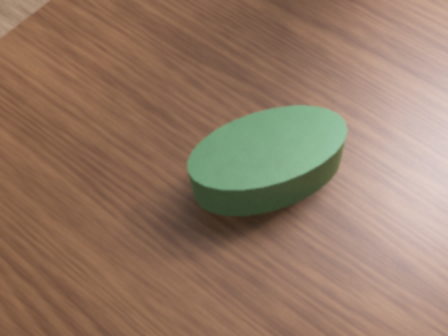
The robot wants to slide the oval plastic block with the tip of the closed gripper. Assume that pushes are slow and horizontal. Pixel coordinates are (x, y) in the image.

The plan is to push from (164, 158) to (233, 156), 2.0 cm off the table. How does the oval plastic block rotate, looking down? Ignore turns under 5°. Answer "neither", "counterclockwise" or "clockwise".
neither
